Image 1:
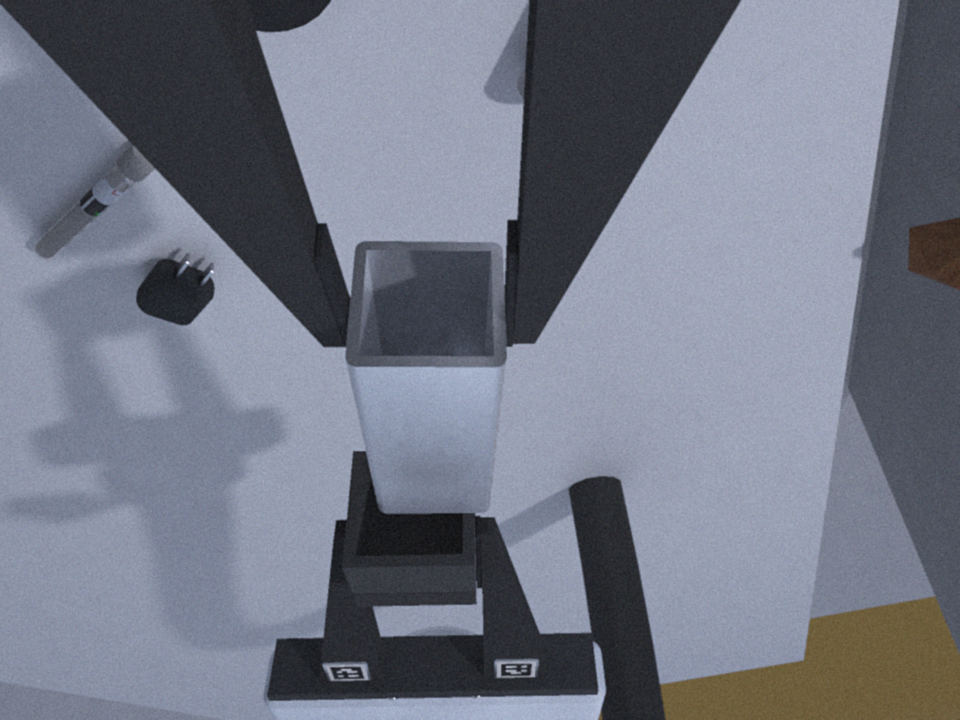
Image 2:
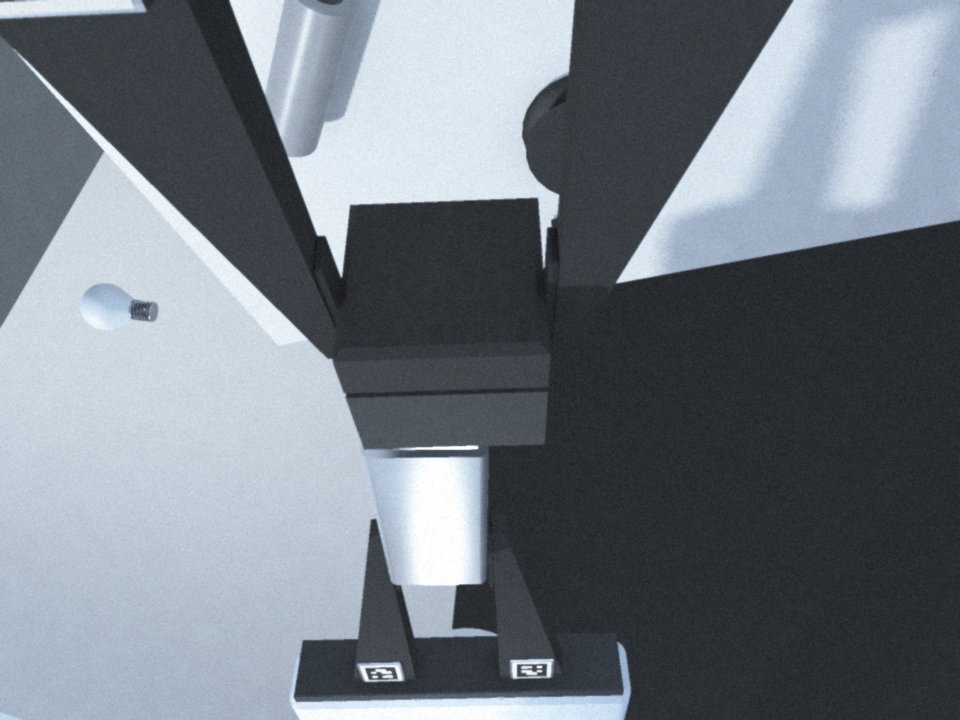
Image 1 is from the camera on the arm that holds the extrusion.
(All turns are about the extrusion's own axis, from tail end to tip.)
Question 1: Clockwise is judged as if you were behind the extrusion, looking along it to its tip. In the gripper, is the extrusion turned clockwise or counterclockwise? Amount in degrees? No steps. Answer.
0°
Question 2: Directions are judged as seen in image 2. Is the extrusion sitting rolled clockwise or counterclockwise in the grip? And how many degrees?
0°
